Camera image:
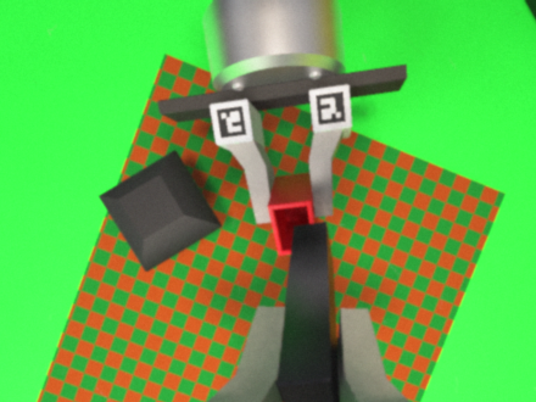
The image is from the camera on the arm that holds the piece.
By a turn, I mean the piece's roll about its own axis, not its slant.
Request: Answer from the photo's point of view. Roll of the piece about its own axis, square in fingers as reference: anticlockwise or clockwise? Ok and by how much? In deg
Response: Anticlockwise, 11°
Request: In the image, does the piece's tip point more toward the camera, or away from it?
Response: Away
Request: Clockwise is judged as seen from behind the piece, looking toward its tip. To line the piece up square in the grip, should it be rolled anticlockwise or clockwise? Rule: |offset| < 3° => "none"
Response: Clockwise
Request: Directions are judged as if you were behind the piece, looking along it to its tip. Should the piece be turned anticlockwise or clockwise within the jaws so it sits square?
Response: Clockwise
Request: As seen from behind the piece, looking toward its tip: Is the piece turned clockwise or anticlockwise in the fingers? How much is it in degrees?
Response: Anticlockwise, 11°
